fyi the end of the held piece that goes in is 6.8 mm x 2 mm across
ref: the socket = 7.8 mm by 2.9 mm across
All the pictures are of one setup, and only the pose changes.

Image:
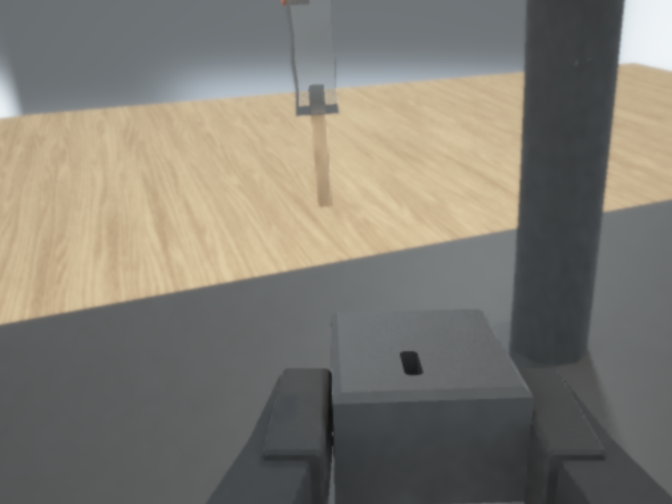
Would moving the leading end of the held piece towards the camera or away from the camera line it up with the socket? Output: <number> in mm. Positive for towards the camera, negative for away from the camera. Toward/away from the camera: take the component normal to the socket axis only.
-1

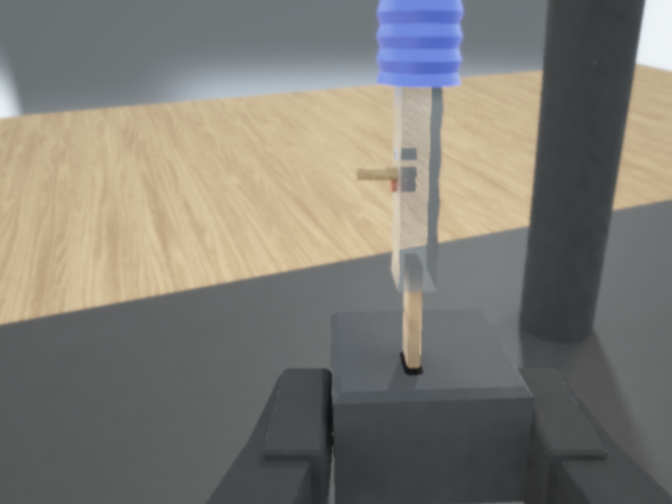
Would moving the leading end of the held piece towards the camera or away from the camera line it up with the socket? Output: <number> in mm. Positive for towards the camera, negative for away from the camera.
0

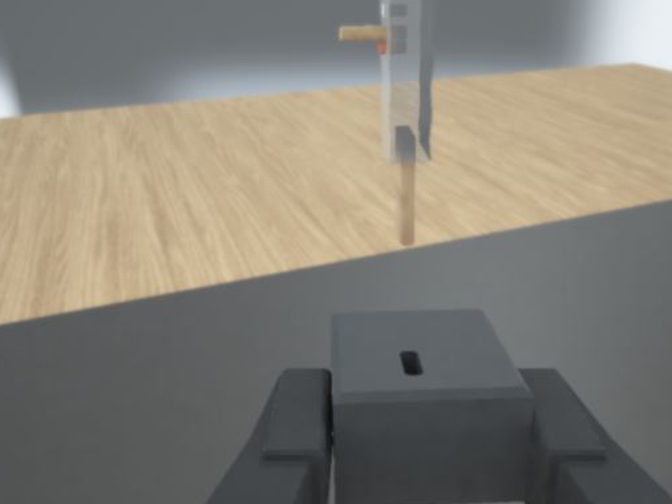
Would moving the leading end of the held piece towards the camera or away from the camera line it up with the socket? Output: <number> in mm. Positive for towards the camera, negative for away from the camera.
1
